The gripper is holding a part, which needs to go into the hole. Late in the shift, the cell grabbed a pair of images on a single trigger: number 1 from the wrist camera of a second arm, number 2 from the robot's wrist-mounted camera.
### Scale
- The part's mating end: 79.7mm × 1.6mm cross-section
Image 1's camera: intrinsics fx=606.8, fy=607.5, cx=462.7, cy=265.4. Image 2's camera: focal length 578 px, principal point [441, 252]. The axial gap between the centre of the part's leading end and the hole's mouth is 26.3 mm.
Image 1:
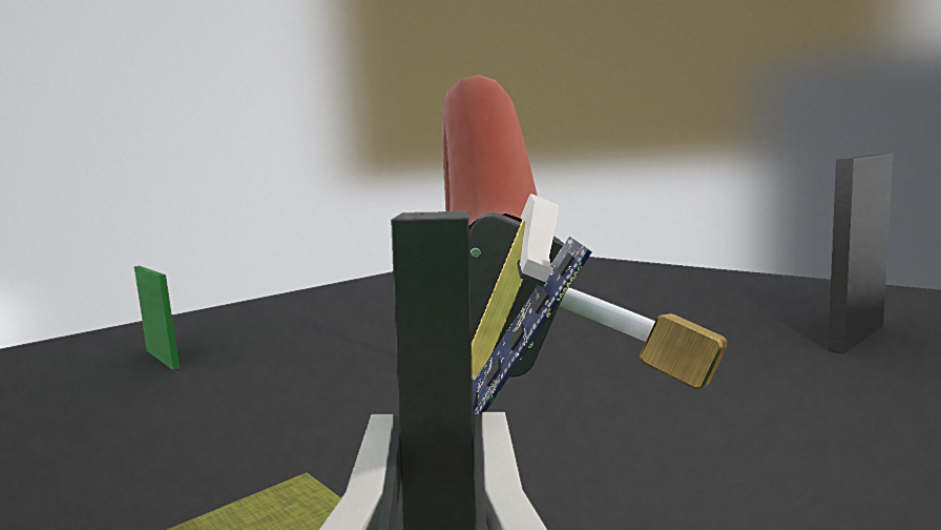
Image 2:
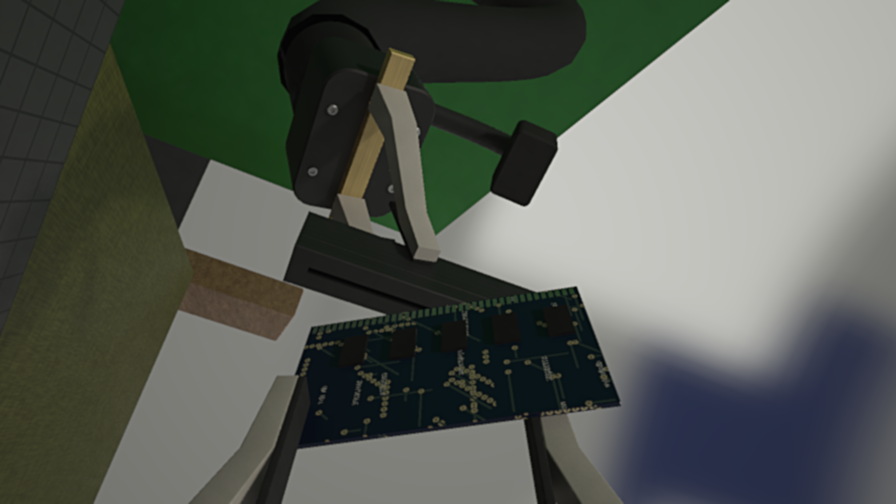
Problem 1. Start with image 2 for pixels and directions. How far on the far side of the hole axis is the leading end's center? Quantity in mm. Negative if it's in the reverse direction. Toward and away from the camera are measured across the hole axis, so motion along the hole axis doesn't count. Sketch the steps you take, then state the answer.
Image 2: leading end at [441, 308], hole at [418, 307]
Image 1: leading end at [515, 362], hole at [441, 396]
Let g be the gap along the axis, d the offset away from image 2's camera, and s the offset to the right in image 2
s ≈ 7.4 mm
In image 2 it looks 0.0 mm out along the axis: 0.61 g + 0.79 d - 0.02 s = 0.0
In image 1 it looks 20.9 mm across the axis (right is positive): -0.98 d + 0.21 s = 20.9
Solving: g = 25.8 mm, d = -19.7 mm
Answer: -19.7
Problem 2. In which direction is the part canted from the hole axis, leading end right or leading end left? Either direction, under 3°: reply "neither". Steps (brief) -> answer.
Leading end at [441, 308]
30 mm back along its center line: [440, 376]
If it were straight, that would be at [440, 381]
The difference has a component of 0.3 px left
At about 3.99 px/mm, that's 0.3 / 3.99 = 0.1 mm
Its tail end leans asin(0.1 / 30) = 0° that way
Answer: neither
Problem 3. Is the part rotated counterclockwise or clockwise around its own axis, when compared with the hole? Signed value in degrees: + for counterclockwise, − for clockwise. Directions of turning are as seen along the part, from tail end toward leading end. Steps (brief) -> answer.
Across its leading end, its midline runs from [317, 327] to [570, 288]
Matched to the hole, that would run from [317, 265] to [555, 348]
So it's rolled about 33° counterclockwise
Answer: 33
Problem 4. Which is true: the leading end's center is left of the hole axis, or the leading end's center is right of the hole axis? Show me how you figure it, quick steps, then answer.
Leading end at [441, 308], hole at [418, 307]
Gap along the axis ≈ 26.3 mm
Pushed straight in, it lands at [442, 260]
Its miss has a component of 21.5 px right
Scale that way ≈ 2.91 px/mm
Offset = 21.5 / 2.91 = 7.4 mm
Answer: right
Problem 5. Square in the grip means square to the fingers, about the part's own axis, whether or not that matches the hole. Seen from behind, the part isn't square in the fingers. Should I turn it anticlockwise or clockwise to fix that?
clockwise
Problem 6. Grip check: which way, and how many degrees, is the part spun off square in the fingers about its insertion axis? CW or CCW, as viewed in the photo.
CCW 10°
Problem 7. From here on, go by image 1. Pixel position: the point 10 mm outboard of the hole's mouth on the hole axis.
[442, 383]
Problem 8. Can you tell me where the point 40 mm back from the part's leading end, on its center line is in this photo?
[512, 331]
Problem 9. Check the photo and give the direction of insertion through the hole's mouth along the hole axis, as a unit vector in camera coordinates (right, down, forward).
[-0.01, 0.15, -0.99]
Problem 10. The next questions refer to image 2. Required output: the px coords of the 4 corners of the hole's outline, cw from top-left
[311, 267], [520, 338], [517, 343], [309, 273]
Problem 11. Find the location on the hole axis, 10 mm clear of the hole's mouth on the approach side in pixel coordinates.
[417, 325]
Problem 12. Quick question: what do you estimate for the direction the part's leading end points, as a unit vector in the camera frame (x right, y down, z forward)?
[0.01, -0.48, 0.88]
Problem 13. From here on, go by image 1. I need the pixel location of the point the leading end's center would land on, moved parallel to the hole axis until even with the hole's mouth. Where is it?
[523, 394]
